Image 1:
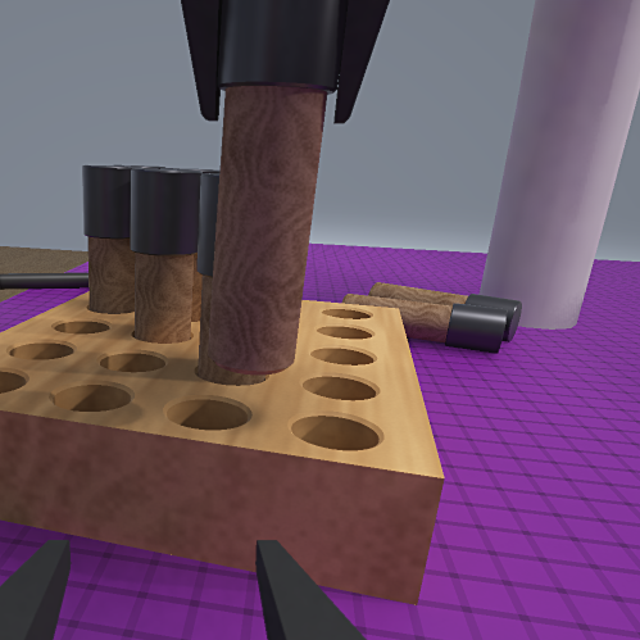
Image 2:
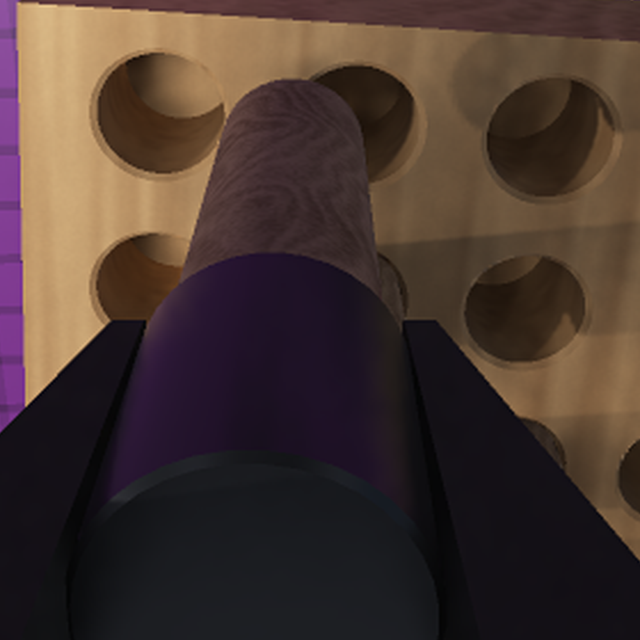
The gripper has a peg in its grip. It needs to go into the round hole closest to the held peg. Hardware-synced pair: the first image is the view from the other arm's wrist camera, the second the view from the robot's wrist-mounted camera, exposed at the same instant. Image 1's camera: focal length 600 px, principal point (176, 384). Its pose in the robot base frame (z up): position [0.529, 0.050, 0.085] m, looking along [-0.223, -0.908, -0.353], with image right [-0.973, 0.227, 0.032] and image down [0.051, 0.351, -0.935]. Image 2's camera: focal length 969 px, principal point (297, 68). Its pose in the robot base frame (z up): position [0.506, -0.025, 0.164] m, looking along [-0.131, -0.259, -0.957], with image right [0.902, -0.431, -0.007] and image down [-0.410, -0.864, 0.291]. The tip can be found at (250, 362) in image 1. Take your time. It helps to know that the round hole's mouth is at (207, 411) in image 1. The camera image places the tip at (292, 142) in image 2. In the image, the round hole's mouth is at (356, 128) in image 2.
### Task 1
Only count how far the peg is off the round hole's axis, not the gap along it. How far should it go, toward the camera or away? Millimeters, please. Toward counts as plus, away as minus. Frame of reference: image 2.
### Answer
-3.8 mm
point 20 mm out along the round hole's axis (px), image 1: (212, 328)
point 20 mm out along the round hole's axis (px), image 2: (364, 183)
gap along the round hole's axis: 14.1 mm
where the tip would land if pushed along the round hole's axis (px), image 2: (293, 107)
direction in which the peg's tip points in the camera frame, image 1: [-0.04, 0.93, 0.37]
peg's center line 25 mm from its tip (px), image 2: (286, 223)
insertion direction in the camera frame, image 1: [-0.03, 0.93, 0.35]
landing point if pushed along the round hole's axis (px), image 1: (245, 421)
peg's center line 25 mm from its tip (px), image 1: (261, 245)
